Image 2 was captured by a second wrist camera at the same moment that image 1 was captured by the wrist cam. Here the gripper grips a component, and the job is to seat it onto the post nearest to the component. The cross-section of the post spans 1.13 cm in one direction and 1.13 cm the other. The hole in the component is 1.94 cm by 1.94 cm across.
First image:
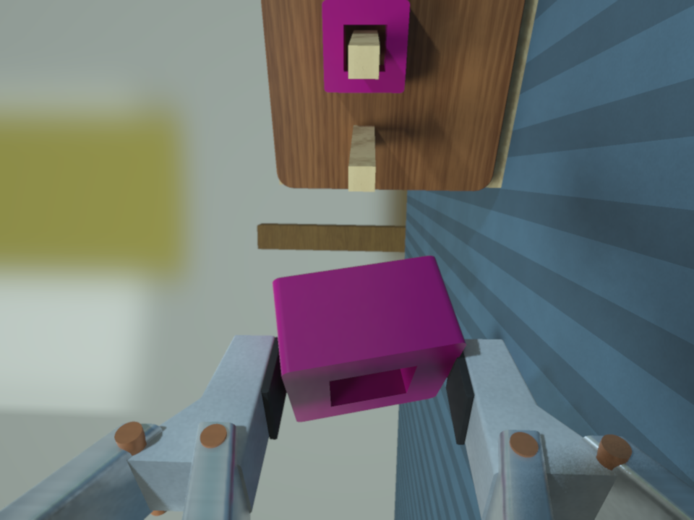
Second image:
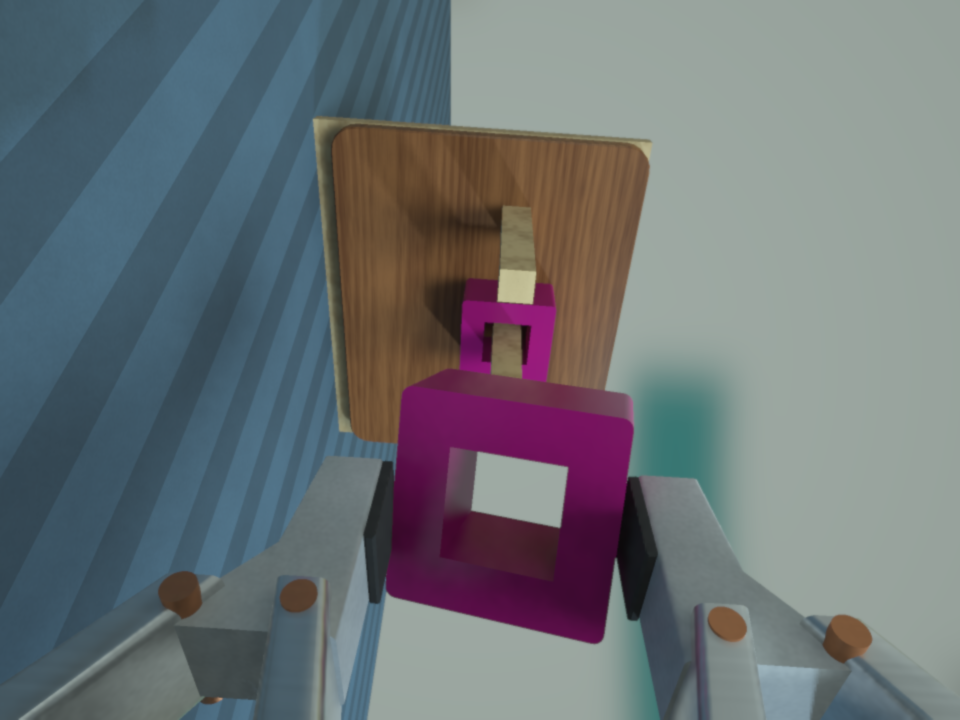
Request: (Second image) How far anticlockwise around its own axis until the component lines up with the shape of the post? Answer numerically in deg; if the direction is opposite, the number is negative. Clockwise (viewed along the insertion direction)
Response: -1

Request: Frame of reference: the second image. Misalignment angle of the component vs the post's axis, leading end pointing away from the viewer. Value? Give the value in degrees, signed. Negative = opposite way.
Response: 25

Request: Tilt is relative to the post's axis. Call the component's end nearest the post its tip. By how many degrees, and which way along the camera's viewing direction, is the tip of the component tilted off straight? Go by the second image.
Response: 25° away from the camera

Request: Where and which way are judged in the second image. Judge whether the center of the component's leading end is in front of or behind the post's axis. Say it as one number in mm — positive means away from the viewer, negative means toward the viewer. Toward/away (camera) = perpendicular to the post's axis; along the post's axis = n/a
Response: -0.2

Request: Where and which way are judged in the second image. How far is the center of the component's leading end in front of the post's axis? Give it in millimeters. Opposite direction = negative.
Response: 0.2

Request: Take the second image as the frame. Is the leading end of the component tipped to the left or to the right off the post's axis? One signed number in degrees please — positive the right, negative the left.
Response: 10
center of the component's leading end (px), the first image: [353, 305]
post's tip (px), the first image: [361, 179]
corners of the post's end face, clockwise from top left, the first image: [348, 166], [375, 166], [374, 191], [348, 191]
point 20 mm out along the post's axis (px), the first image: [361, 198]
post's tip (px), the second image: [516, 286]
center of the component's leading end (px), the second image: [523, 473]
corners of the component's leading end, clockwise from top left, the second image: [441, 366], [634, 394], [607, 582], [424, 543]
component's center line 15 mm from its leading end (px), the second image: [509, 499]
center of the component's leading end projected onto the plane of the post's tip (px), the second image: [519, 286]
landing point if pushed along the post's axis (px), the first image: [360, 179]
